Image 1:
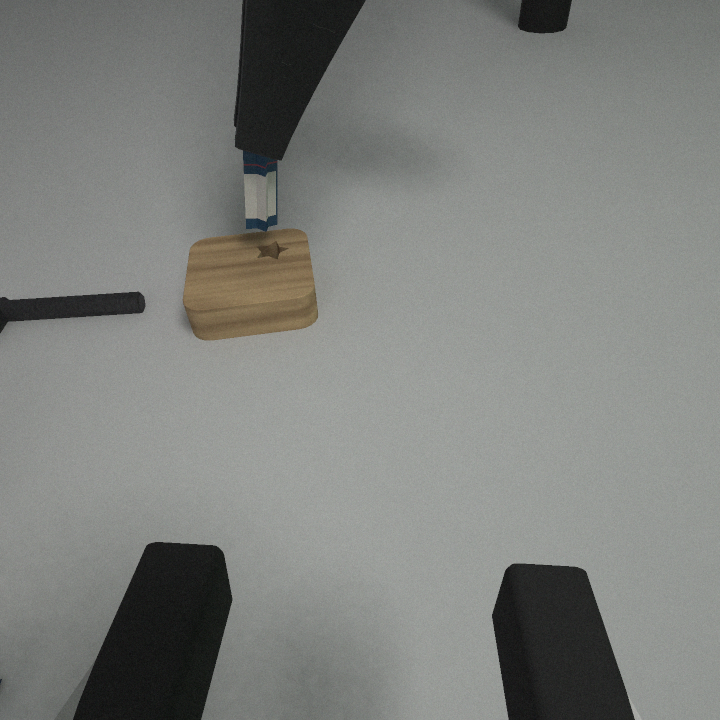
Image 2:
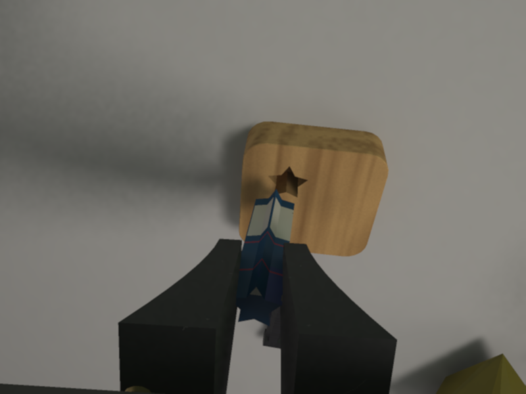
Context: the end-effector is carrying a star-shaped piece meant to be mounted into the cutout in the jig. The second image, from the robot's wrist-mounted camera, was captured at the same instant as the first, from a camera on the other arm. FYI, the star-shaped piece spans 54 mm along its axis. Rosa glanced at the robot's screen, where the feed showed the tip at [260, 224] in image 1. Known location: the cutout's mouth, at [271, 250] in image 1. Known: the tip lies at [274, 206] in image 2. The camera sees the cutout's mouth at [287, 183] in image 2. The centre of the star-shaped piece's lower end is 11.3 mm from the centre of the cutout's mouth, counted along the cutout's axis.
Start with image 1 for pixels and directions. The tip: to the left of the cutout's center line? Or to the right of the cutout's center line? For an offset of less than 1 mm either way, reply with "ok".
Left

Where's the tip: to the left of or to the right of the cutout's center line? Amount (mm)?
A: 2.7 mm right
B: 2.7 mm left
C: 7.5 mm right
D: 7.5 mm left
B

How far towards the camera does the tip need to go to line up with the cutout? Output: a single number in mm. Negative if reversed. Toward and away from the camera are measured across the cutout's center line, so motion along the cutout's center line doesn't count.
4.1

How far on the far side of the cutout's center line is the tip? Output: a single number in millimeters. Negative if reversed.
4.1

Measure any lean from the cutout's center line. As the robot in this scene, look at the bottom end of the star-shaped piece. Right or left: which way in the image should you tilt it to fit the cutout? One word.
right

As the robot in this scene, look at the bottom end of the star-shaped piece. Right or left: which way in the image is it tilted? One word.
left

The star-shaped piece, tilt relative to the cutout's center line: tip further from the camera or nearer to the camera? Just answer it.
Nearer

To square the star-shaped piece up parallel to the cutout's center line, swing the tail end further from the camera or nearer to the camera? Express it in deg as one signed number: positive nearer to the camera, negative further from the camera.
2.6
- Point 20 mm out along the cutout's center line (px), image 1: [263, 210]
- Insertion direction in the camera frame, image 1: [0.04, 0.72, 0.70]
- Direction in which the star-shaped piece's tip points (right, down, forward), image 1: [-0.09, 0.76, 0.64]
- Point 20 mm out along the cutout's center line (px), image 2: [285, 217]
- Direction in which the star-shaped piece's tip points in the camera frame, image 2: [0.12, -0.50, 0.86]
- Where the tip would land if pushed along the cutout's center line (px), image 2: [276, 188]
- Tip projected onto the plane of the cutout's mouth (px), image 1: [264, 246]

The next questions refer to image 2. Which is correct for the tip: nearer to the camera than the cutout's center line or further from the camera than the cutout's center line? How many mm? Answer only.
Further, 2.8 mm

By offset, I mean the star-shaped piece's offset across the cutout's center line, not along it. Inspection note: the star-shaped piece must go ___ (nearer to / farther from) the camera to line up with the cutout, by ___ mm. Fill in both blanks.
Nearer to, 2.8 mm

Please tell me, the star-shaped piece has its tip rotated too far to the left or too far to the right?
Too far to the right.

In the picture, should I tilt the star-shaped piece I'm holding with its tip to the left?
Yes
